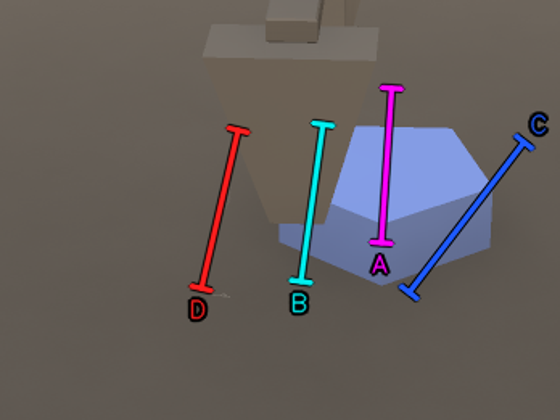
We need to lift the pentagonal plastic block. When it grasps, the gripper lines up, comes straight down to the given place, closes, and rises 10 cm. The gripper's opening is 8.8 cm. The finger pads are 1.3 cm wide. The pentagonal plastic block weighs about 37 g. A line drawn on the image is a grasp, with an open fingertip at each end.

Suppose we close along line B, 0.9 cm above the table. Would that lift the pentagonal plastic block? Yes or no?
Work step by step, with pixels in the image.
Open fingertips: (300, 281) and (323, 124)
Way in: clear.
The fingers overlap it by 1.0 cm from their tips.
Width at the pads: 4.4 cm
Once gripped, the pads press on it about 20° from head-on.
Weight: about 37 g
Center of mass: (385, 198), 2.0 cm horizontally from the middle of where it's gripped
The pads can hold that.
Answer: Yes
